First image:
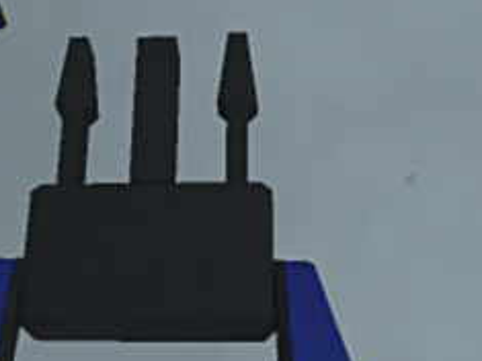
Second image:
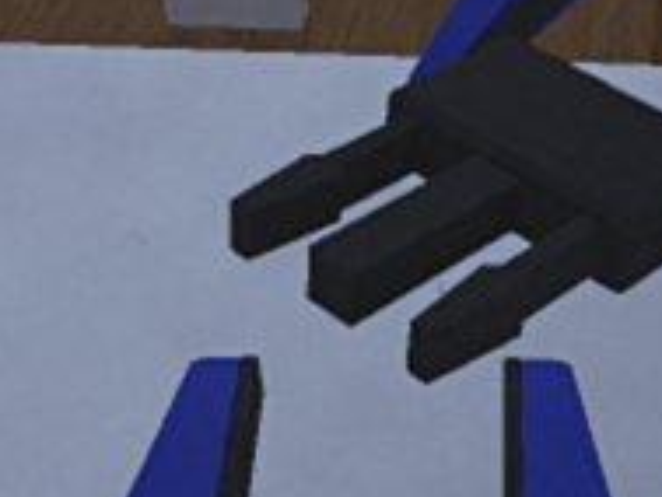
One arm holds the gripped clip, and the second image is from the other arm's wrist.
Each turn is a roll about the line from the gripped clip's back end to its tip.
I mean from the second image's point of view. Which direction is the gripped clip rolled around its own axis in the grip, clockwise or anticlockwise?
Clockwise

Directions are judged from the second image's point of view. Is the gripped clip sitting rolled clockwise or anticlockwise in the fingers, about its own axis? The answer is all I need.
Clockwise

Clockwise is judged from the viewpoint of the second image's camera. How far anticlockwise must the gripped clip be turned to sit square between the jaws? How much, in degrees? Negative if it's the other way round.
4.0

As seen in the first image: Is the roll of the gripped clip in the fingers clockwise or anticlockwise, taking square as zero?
Anticlockwise
